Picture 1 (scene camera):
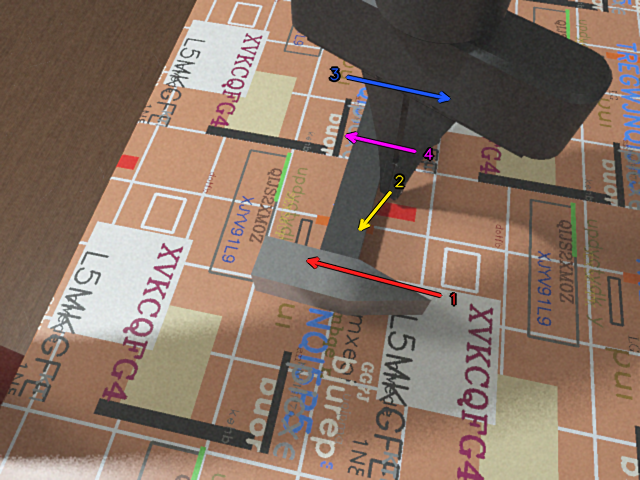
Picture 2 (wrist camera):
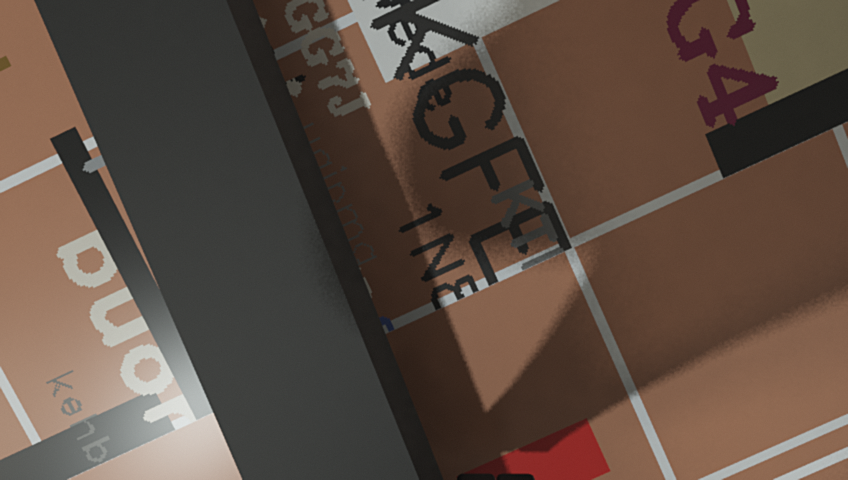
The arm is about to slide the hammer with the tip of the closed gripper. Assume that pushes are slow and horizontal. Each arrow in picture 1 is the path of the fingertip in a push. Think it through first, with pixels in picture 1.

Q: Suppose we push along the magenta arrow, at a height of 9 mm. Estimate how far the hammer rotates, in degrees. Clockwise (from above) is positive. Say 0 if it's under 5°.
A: Center of mass: (330, 267)
Path: (414, 151) to (347, 135)
Looking along the push, its line passes 116 mm right of the center of mass.
Pushing on the right turns it counterclockwise.
Answer: -19
